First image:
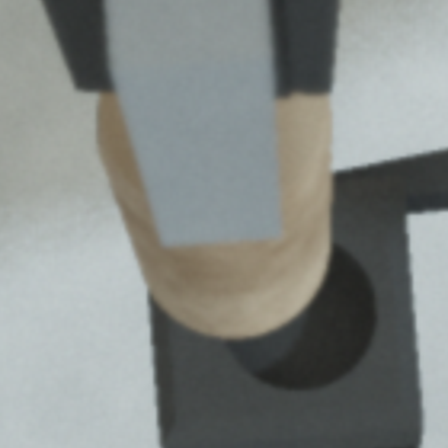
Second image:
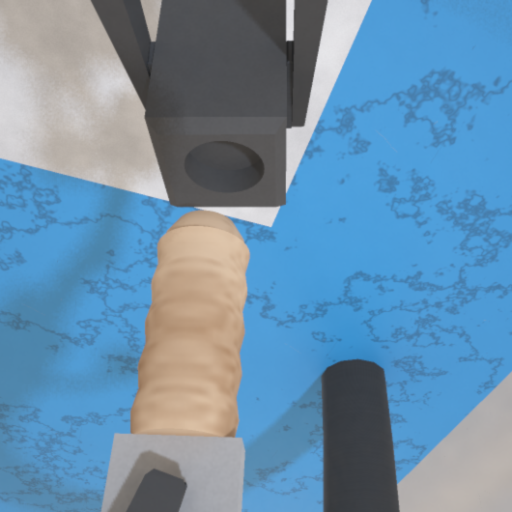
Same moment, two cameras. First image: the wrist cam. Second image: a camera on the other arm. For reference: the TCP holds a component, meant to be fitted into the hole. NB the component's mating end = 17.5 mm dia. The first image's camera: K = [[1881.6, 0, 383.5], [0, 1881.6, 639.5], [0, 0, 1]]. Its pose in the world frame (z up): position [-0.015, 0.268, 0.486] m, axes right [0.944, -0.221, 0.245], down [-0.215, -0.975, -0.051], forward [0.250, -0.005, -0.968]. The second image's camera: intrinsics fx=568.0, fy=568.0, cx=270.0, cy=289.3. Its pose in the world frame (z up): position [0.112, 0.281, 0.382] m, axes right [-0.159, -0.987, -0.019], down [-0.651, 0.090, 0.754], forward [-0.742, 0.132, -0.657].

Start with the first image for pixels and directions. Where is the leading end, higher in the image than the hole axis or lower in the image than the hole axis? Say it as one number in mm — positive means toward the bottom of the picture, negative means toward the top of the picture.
-3.4
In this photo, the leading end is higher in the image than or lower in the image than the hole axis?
Higher
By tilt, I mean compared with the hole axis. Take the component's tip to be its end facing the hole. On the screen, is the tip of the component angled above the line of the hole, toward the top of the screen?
No
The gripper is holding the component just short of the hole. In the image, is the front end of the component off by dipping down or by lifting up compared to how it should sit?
down
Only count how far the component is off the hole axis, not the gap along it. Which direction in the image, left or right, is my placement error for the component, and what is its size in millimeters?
Left, 6.4 mm
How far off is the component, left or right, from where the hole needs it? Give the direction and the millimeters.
6.4 mm left
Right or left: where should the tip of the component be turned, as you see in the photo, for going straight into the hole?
right
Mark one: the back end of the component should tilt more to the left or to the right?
left
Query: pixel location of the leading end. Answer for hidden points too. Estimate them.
[234, 258]
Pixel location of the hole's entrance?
[298, 312]
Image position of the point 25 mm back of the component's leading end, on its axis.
[224, 189]
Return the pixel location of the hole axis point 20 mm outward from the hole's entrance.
[290, 273]
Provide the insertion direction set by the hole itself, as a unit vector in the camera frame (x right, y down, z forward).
[0.00, 0.03, 1.00]
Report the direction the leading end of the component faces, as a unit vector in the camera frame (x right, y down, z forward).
[-0.04, 0.06, 1.00]
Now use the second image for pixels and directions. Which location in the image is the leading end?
[206, 227]
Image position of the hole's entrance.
[224, 168]
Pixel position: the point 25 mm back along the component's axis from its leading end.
[195, 329]
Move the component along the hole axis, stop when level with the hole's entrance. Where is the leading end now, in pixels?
[209, 185]
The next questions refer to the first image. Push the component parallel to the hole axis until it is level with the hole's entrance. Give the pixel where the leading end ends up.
[242, 282]
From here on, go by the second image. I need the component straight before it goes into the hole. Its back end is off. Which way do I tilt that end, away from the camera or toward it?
Away from the camera.
